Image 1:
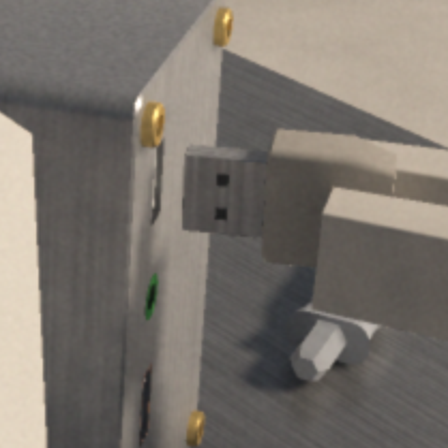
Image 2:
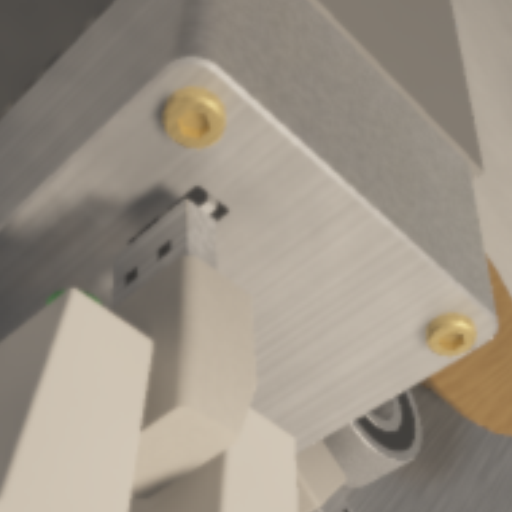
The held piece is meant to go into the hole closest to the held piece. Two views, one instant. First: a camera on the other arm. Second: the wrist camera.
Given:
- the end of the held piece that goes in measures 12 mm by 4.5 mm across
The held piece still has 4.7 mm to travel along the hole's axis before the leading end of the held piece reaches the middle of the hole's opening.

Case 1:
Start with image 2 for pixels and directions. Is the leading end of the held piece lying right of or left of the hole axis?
left

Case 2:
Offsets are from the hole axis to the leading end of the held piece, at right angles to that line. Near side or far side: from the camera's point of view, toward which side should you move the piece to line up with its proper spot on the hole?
Far side

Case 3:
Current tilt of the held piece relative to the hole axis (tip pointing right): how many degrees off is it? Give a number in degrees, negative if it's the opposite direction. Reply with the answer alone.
-5

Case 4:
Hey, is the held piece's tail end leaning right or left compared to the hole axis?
right

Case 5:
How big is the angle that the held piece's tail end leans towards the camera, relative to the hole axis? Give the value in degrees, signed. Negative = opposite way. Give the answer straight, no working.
-1

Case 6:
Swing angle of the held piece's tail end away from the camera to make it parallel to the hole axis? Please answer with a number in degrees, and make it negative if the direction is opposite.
-1

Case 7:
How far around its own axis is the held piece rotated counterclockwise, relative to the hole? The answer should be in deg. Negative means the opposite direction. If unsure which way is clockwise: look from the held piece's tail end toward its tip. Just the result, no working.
-1

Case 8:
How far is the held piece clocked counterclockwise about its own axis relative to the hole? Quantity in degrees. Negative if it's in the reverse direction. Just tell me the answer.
-1
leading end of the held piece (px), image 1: (185, 187)
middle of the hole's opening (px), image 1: (157, 182)
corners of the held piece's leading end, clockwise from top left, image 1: (188, 143), (186, 218), (181, 231), (183, 154)
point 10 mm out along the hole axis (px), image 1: (224, 192)
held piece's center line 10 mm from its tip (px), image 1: (253, 193)
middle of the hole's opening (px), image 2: (177, 227)
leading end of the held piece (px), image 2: (164, 238)
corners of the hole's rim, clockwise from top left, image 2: (125, 244), (197, 183), (231, 210), (158, 268)
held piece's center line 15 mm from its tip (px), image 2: (162, 338)
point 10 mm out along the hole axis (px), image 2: (169, 286)
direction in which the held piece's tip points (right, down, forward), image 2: [-0.09, -0.78, 0.62]
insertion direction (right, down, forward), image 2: [-0.01, -0.76, 0.65]
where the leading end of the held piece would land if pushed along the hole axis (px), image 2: (167, 211)
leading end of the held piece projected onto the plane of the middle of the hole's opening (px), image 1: (154, 182)

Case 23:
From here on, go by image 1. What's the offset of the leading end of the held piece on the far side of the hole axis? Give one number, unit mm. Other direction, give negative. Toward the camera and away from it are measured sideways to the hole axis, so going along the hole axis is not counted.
-2.5

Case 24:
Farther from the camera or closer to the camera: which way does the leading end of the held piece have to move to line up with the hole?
farther
